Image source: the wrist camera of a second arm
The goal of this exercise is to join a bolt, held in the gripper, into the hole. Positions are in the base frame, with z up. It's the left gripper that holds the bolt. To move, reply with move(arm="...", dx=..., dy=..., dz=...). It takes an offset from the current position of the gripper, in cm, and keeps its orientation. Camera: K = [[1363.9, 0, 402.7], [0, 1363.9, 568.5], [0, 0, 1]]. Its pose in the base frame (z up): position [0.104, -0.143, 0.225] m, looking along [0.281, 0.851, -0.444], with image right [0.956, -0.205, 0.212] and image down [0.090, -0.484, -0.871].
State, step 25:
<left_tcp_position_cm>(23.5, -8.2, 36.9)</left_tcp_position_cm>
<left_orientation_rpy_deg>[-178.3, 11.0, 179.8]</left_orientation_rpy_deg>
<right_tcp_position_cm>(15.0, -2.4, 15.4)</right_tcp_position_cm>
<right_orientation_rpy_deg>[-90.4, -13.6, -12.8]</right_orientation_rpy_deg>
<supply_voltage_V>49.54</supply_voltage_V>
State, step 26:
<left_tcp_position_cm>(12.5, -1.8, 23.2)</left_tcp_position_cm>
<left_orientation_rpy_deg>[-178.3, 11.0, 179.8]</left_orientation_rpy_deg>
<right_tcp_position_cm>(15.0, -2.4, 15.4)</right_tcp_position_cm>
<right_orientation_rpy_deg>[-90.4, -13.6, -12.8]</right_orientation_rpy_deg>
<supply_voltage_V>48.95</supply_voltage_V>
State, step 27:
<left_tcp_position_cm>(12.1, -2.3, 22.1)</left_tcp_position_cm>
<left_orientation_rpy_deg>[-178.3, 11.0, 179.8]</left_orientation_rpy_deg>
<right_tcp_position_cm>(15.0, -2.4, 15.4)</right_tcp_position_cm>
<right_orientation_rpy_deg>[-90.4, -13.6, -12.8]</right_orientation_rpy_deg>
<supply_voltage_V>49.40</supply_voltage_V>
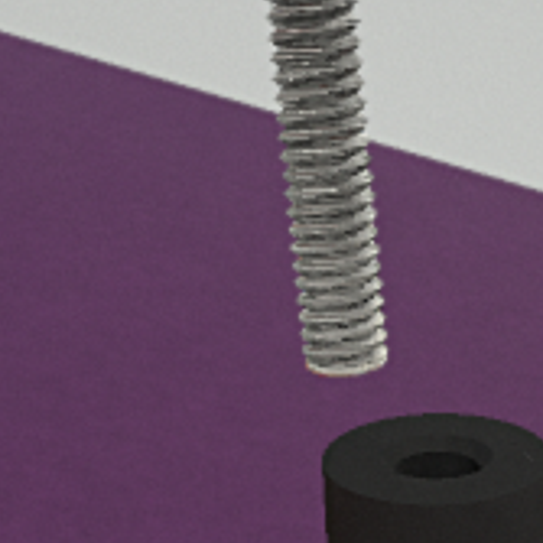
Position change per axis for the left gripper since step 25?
(-11.4, 5.9, -14.8)
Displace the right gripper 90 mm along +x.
move(arm="right", dx=9.0, dy=0.0, dz=0.0)
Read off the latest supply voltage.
49.40 V
